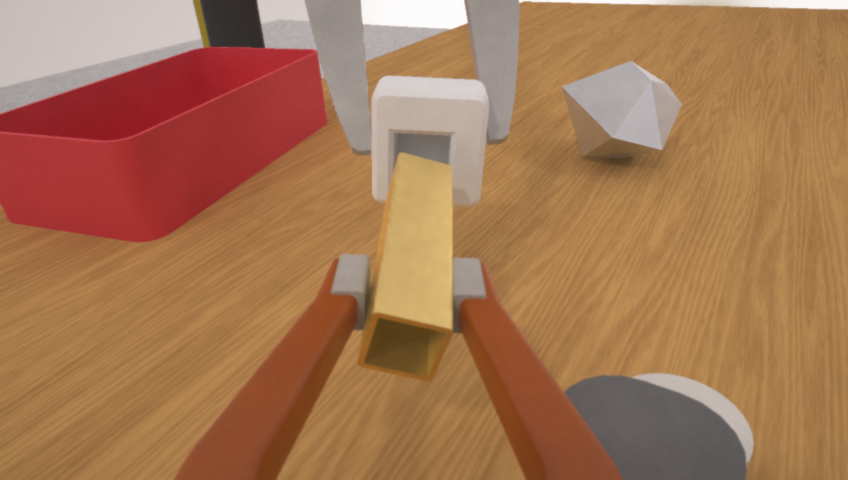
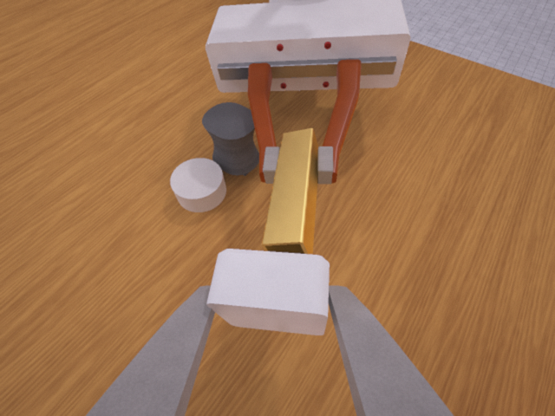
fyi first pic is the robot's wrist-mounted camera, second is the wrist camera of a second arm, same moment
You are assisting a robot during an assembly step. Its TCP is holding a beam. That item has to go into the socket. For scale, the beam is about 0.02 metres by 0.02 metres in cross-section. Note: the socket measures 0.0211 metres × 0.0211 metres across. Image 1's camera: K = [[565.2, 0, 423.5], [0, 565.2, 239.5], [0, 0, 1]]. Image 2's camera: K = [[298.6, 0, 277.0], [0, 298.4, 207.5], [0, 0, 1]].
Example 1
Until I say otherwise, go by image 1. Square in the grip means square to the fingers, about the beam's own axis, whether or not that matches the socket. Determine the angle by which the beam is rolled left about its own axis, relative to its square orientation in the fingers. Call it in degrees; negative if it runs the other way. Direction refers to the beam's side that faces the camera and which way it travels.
-13

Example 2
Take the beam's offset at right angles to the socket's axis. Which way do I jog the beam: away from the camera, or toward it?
toward

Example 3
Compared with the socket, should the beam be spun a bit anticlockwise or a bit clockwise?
anticlockwise

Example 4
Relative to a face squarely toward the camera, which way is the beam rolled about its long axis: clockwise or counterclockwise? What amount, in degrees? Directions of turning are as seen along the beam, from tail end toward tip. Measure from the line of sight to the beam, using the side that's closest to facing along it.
Clockwise, 11°

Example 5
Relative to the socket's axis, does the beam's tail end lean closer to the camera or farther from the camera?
Farther

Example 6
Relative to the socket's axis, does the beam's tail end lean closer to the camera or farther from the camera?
Farther

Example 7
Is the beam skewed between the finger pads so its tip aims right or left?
Right

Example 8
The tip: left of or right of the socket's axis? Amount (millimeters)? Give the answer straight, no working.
Left, 0.1 mm

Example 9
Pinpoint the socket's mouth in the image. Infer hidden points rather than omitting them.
(421, 163)

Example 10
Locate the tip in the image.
(419, 182)

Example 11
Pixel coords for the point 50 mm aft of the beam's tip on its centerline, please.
(411, 269)

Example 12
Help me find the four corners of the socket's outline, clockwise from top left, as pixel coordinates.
(393, 134), (451, 137), (447, 190), (392, 187)

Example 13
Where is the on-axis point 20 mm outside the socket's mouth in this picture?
(419, 183)

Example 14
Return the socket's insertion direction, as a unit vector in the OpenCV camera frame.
[0.03, -0.48, 0.88]

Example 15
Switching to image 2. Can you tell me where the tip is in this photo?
(287, 254)

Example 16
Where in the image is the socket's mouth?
(283, 273)

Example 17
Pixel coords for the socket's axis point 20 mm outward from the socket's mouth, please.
(288, 233)

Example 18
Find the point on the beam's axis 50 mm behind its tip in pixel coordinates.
(296, 178)

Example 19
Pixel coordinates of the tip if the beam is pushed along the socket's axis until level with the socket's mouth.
(284, 276)

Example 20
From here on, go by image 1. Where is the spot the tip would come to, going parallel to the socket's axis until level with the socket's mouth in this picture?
(420, 171)
